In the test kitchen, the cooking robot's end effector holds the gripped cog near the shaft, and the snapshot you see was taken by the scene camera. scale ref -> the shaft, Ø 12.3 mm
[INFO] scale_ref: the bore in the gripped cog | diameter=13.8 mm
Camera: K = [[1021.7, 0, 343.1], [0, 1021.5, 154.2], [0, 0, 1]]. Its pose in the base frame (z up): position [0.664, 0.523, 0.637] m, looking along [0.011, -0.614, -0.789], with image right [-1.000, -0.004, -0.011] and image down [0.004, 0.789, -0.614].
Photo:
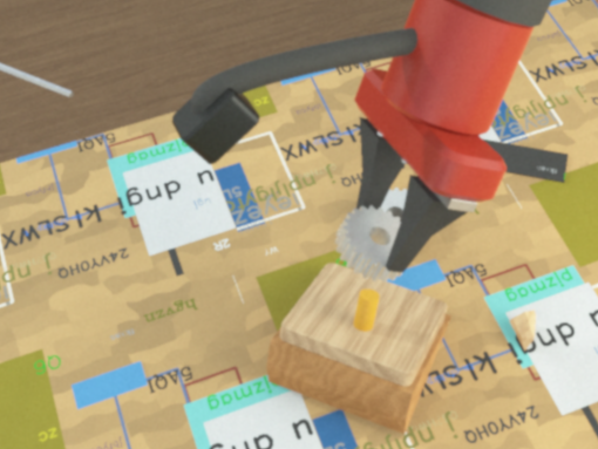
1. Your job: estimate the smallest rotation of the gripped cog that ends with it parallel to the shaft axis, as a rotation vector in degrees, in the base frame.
[15, 10, 7]

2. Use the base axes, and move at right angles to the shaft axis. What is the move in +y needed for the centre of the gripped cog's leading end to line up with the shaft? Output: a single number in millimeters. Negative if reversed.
5

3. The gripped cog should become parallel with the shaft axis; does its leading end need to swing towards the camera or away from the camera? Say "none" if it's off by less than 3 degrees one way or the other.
Towards

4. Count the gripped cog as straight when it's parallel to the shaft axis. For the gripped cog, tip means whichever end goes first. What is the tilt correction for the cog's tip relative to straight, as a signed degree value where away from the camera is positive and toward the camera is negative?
-14°

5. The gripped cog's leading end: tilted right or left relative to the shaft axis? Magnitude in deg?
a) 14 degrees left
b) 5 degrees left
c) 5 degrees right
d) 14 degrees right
a

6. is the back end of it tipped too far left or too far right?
right

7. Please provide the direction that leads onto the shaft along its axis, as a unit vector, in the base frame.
[0.17, 0.41, -0.90]

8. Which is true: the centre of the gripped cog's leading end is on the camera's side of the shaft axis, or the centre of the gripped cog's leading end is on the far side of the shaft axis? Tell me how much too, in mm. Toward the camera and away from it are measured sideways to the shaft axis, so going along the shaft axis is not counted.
Far side, 5 mm
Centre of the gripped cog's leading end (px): [371, 250]
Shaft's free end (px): [369, 294]
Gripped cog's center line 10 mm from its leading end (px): [377, 240]
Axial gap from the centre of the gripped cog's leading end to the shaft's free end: 28 mm
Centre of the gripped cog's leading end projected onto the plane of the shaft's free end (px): [363, 288]
